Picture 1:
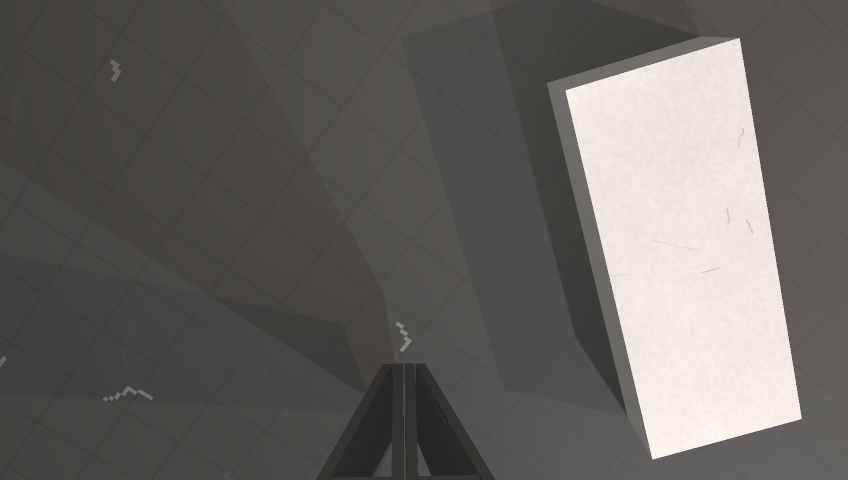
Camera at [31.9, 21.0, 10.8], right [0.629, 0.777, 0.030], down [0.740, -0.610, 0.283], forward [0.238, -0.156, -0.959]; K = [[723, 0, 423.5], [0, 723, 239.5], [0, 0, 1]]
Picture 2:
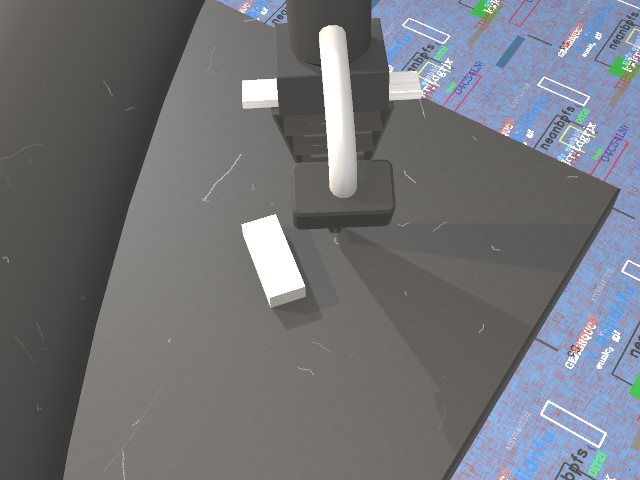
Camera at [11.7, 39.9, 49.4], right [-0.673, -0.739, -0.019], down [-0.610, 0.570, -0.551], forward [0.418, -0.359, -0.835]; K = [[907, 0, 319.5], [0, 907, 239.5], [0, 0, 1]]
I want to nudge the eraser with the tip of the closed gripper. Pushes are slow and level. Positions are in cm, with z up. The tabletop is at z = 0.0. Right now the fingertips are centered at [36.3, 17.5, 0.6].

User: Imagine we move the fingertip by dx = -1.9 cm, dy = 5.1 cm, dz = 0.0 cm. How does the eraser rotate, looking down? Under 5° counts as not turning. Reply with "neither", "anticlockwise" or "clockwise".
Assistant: clockwise

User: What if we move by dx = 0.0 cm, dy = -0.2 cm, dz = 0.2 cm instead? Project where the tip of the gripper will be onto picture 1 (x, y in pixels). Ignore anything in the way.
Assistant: [392, 417]

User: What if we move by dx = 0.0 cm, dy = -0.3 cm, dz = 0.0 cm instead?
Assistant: [389, 412]
